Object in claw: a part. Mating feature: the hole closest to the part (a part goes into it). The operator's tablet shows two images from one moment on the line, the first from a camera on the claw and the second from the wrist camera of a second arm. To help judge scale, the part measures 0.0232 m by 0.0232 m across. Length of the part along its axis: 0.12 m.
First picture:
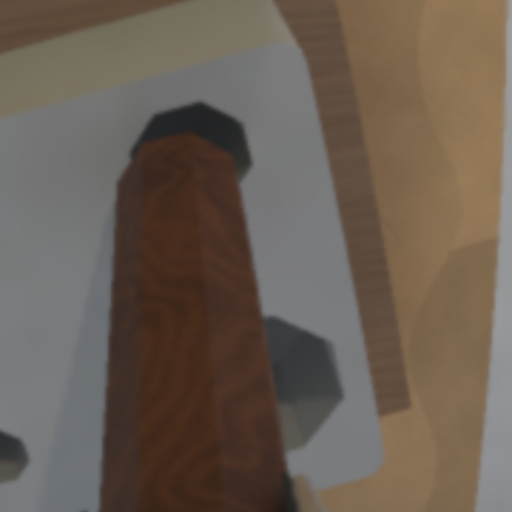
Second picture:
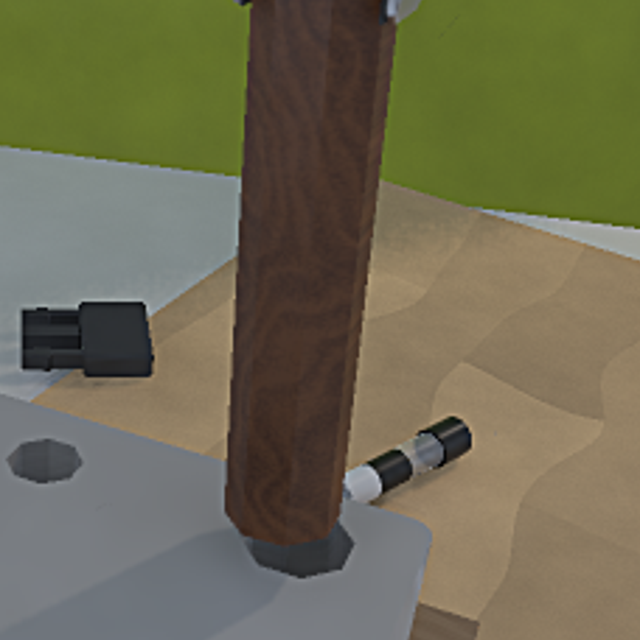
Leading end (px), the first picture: [180, 190]
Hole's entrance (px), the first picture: [191, 159]
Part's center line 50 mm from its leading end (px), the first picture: [188, 322]
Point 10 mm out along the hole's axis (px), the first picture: [197, 181]
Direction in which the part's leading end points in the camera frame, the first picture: [0.06, -0.36, 0.93]
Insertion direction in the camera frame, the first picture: [-0.02, -0.41, 0.91]
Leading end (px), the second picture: [282, 513]
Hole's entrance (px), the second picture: [297, 540]
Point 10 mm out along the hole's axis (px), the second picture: [303, 504]
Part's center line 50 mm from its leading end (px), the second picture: [300, 298]
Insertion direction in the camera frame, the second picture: [-0.08, 0.77, 0.63]
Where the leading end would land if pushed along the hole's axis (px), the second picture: [278, 540]
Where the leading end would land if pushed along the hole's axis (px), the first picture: [175, 172]
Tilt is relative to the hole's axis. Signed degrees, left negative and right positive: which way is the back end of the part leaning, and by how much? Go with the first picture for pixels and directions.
-4°
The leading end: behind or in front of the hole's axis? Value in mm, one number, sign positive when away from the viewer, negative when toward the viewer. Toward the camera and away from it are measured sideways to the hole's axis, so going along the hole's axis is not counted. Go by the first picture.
2.2
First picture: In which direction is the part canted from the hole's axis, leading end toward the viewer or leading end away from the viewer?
Away
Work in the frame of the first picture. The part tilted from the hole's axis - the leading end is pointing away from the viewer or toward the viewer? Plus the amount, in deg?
Away, 4°
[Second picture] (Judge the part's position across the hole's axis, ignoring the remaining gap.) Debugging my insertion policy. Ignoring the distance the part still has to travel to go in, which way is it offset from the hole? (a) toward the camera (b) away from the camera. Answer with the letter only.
a
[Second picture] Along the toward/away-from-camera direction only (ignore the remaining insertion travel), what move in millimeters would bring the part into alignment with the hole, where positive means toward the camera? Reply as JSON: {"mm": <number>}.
{"mm": -1.1}
